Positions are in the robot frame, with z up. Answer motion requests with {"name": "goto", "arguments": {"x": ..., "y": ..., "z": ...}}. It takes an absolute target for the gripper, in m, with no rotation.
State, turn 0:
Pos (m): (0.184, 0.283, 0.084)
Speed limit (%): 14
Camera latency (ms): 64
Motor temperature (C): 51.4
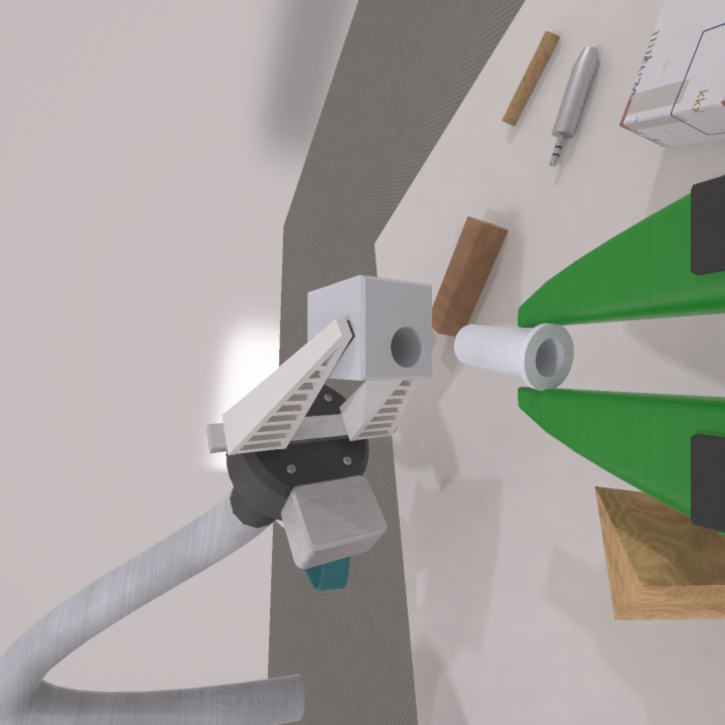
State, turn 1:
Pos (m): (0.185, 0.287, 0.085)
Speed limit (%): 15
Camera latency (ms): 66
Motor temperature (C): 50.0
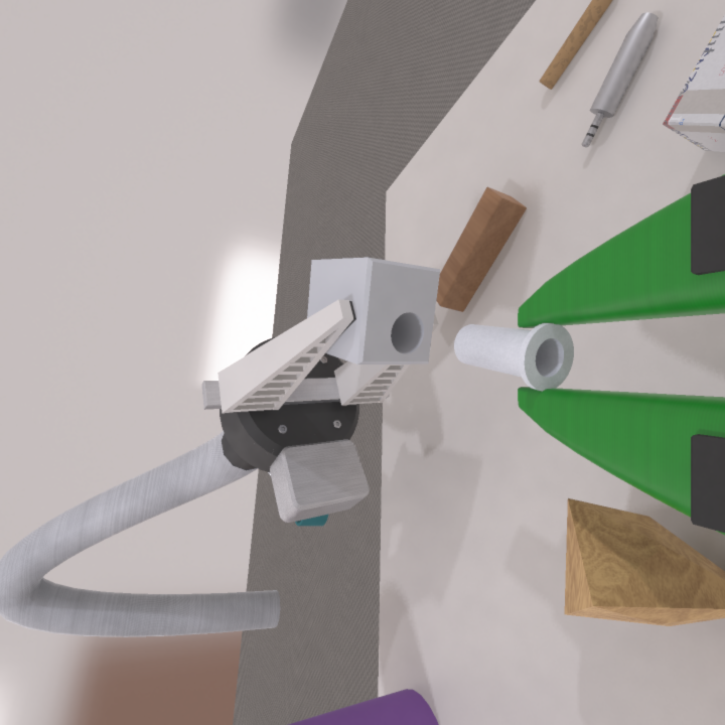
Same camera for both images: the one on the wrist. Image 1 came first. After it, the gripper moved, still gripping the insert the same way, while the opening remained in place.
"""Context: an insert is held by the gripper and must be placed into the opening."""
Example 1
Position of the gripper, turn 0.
(0.184, 0.283, 0.084)
